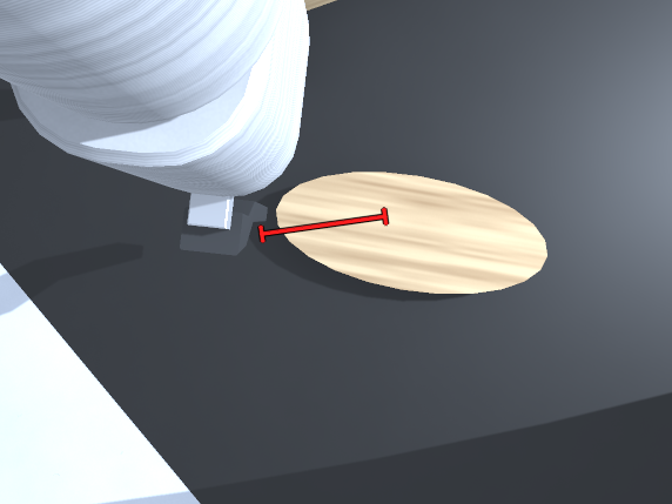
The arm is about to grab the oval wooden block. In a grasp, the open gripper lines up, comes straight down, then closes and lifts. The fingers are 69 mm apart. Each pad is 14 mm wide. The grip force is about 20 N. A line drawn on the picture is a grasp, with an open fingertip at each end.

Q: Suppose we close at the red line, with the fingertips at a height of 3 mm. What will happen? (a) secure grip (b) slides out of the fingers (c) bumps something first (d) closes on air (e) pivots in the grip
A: c
